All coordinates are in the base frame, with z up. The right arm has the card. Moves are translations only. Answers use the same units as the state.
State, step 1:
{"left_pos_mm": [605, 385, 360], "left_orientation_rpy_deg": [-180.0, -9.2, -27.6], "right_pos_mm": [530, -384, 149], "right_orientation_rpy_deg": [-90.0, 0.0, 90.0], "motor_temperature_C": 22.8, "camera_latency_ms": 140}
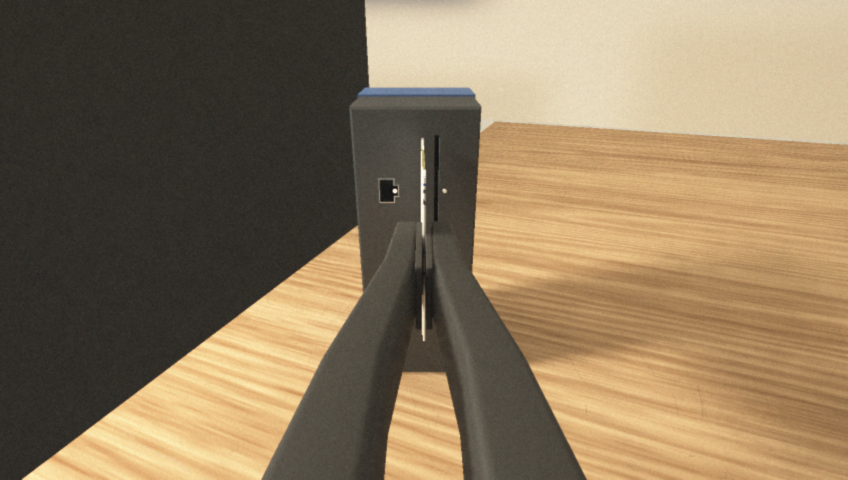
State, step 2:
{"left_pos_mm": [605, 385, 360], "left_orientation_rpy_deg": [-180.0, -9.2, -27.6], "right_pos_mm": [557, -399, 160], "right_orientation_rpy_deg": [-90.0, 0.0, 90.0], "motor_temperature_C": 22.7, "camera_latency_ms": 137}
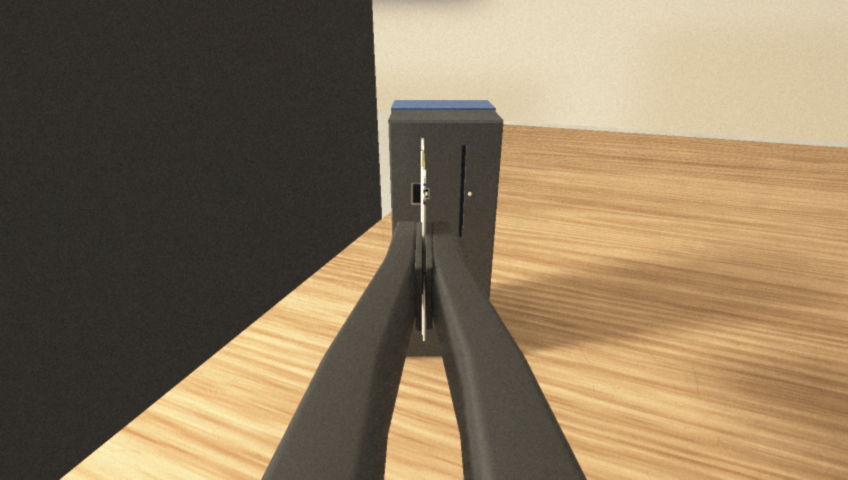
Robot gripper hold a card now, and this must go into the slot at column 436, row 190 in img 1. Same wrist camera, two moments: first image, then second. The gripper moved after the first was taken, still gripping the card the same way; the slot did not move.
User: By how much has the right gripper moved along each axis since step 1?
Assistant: [27, -15, 11]
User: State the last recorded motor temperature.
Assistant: 22.7 C
